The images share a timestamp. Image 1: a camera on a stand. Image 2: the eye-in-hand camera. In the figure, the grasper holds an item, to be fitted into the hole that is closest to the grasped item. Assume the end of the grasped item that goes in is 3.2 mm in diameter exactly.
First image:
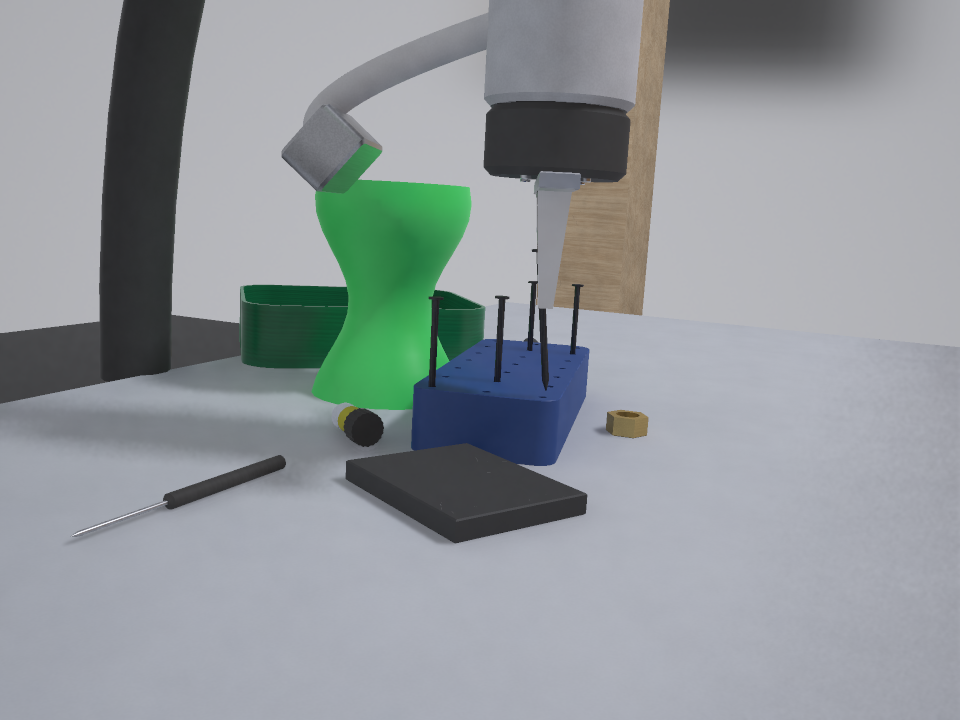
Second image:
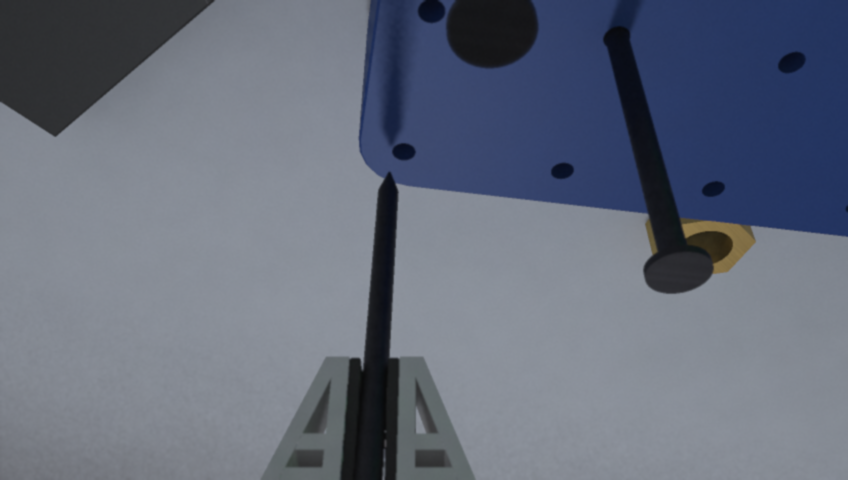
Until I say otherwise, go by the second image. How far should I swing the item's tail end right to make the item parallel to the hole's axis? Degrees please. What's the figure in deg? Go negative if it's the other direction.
+1

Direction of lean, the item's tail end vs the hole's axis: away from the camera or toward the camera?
toward

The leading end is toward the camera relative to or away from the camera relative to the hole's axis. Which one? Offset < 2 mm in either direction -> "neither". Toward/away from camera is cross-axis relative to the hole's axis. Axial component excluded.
neither

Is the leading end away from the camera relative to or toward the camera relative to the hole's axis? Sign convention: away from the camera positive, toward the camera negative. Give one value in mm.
+1.3
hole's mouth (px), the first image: (542, 397)
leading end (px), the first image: (545, 390)
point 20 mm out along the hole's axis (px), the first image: (545, 354)
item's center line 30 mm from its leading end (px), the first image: (543, 325)
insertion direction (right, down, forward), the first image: [-0.05, 0.98, 0.17]
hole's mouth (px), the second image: (403, 151)
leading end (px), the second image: (389, 172)
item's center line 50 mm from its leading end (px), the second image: (370, 446)
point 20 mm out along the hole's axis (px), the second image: (401, 247)
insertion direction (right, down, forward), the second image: [0.00, -0.76, 0.65]
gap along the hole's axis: 3.5 mm
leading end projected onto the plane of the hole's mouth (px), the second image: (390, 157)
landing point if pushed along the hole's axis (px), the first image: (545, 398)

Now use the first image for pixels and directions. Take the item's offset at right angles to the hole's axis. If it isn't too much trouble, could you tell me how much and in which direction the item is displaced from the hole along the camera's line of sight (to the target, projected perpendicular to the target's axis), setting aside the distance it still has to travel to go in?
2.2 mm toward the camera

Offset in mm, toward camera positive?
2.2 mm
